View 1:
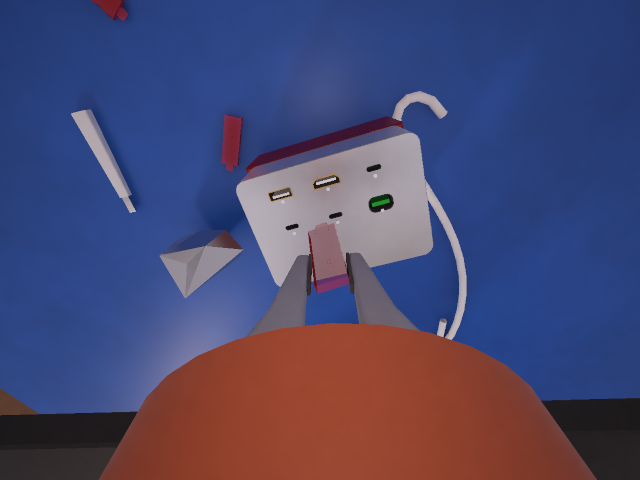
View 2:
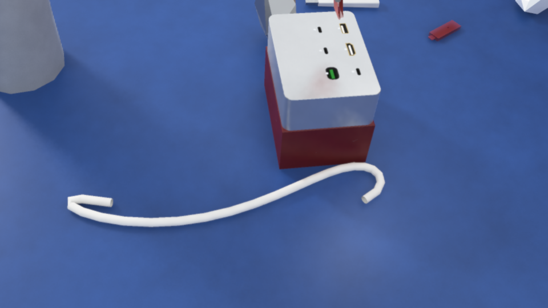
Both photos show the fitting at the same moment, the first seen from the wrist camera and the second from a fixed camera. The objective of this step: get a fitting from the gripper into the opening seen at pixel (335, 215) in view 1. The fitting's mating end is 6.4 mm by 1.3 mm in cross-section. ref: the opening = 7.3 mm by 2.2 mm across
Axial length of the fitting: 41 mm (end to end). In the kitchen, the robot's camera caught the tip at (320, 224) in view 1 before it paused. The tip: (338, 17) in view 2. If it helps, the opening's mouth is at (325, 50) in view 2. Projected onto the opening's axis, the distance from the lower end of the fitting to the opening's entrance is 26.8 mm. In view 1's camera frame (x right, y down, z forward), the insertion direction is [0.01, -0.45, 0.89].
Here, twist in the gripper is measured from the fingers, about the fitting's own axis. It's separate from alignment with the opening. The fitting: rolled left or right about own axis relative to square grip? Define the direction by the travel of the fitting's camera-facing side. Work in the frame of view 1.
Left
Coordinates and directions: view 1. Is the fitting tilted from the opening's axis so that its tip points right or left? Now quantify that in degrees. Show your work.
Tip at (320, 224)
30 mm back along its center line: (328, 264)
If it were straight, that would be at (320, 256)
The difference has a component of 7.4 px right
At about 2.57 px/mm, that's 7.4 / 2.57 = 2.9 mm
Its rear end leans asin(2.9 / 30) = 6° that way, so its tip points left
Final answer: Left, 6°
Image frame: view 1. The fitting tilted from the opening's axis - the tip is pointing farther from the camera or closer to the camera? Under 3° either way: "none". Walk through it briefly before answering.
Tip at (320, 224)
30 mm back along its center line: (328, 264)
If it were straight, that would be at (320, 256)
The difference has a component of 9.7 px farther from the camera
At about 2.21 px/mm, that's 9.7 / 2.21 = 4.4 mm
Its rear end leans asin(4.4 / 30) = 8° that way, so its tip points closer to the camera
Final answer: Closer
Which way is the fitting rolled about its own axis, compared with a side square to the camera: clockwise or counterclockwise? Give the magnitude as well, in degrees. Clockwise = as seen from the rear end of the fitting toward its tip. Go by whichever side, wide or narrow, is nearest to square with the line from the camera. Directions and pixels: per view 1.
Counterclockwise, 9°
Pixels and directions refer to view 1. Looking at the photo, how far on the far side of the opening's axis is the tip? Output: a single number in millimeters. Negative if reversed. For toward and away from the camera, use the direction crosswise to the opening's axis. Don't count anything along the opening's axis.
-6.6
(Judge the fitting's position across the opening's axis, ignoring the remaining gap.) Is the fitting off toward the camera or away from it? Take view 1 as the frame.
toward
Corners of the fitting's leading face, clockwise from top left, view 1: (315, 225), (325, 222), (326, 223), (316, 227)
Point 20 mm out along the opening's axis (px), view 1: (337, 230)
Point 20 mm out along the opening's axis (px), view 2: (328, 30)
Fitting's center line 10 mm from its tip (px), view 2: (338, 7)
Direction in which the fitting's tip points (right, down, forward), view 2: [0.11, 0.56, 0.82]
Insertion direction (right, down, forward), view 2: [-0.04, 0.63, 0.78]
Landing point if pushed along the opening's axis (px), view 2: (334, 44)
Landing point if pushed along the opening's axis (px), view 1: (321, 205)
